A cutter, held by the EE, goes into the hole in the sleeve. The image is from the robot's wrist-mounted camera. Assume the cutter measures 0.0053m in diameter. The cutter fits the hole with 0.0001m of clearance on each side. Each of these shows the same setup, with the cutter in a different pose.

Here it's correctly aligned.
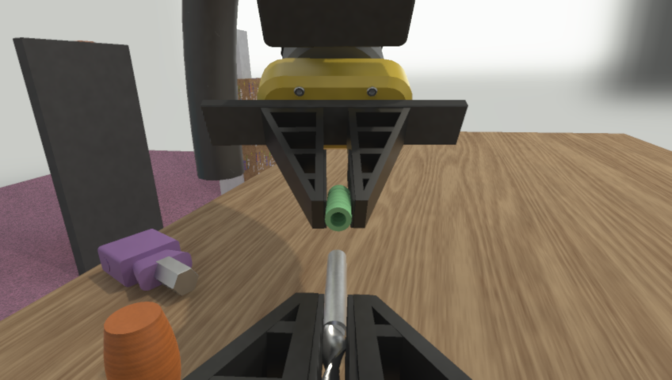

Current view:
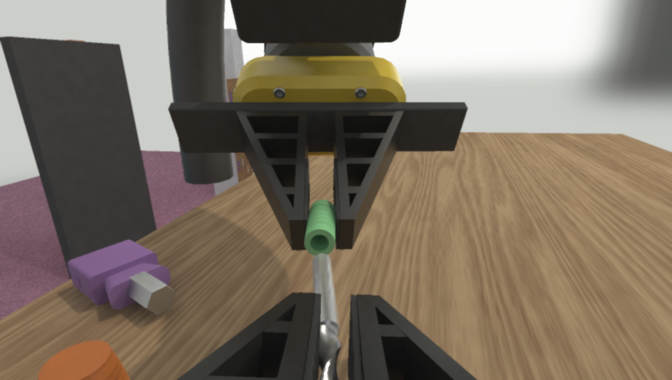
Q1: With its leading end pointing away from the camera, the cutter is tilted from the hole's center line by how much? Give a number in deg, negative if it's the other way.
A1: 3
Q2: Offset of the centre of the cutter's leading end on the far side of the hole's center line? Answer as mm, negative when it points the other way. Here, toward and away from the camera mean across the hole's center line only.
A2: 2
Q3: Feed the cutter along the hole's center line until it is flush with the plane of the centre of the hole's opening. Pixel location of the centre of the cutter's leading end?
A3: [322, 250]
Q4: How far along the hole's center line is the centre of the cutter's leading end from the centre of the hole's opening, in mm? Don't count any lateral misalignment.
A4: 6 mm

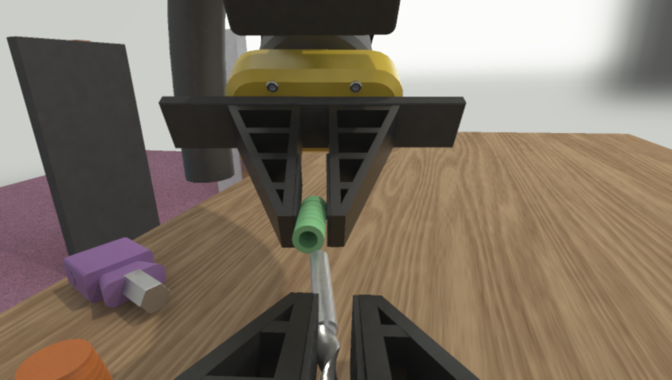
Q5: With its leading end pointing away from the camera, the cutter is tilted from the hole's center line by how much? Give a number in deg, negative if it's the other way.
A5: 1
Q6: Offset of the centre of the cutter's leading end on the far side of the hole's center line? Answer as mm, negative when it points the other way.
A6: 4
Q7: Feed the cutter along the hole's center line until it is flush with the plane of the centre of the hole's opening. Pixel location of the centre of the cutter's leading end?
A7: [319, 252]
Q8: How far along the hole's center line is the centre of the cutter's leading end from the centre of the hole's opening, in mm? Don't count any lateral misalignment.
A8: 3 mm

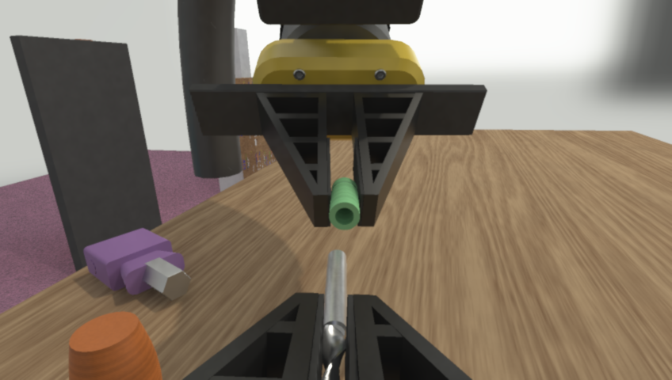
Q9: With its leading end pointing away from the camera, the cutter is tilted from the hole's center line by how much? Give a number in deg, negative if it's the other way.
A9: 0
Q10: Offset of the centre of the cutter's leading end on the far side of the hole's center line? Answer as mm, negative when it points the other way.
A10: 8
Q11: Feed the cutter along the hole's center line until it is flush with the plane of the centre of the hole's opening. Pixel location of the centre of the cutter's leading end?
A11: [337, 241]
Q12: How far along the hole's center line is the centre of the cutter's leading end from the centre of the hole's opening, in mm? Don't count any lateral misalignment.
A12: 9 mm

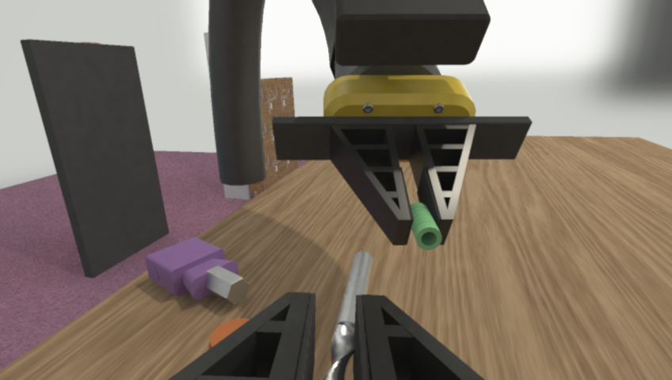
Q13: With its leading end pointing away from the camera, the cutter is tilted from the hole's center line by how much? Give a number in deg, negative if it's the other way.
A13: 3
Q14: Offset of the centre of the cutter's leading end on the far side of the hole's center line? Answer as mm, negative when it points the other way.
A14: -15
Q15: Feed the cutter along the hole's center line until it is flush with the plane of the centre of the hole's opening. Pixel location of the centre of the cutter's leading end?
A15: [359, 218]
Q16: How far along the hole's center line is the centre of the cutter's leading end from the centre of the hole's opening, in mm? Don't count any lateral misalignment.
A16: 27 mm
